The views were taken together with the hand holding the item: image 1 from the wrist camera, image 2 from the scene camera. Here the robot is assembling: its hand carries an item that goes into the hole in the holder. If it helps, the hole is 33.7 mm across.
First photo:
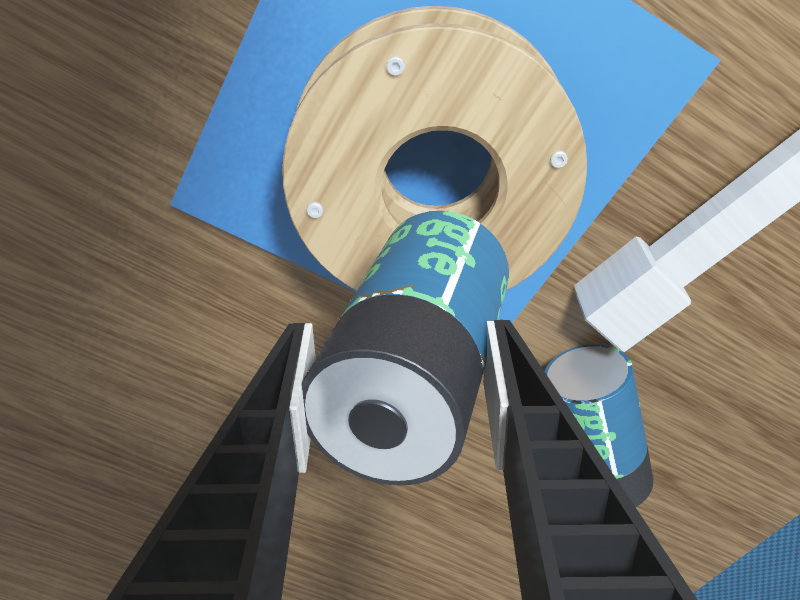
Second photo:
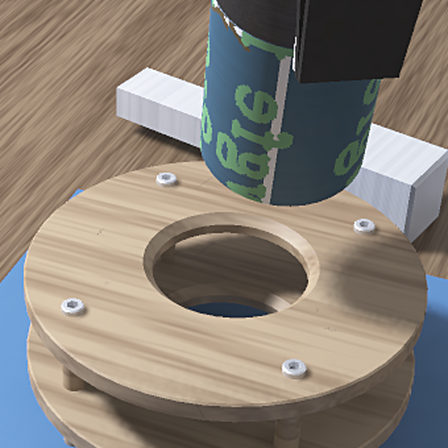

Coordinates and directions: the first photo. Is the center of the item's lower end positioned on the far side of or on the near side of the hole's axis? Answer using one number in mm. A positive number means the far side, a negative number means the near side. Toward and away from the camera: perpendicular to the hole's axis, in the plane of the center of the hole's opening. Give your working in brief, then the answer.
The first photo: leading end at [445, 268], hole at [440, 190]
The second photo: leading end at [281, 145], hole at [231, 262]
Let g be the gap along the axis, d the offset away from the first photo's camera, and s the offset to the right in the first photo
s ≈ -1.0 mm
In the first photo it looks 20.0 mm out along the axis: 0.42 g + 0.91 d = 20.0
In the second photo it looks 24.1 mm out along the axis: 0.8 g + 0.2 d + 0.56 s = 24.1
Solving: g = 28.6 mm, d = 8.8 mm
Final answer: 8.8
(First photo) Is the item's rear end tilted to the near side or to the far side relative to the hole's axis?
Near side
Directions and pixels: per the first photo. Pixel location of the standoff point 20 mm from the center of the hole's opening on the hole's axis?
[444, 222]
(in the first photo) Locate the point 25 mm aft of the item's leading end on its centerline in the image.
[422, 320]
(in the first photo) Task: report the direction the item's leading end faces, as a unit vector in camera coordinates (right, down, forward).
[0.26, -0.51, 0.82]
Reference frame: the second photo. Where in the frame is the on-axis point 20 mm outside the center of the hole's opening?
[236, 184]
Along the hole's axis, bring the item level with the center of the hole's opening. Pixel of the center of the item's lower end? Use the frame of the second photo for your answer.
[271, 259]
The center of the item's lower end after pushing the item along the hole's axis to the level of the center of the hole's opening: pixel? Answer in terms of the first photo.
[440, 217]
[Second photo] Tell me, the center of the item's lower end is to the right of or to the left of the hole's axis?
Right
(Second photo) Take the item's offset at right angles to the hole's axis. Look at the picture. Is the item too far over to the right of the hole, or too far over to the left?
right
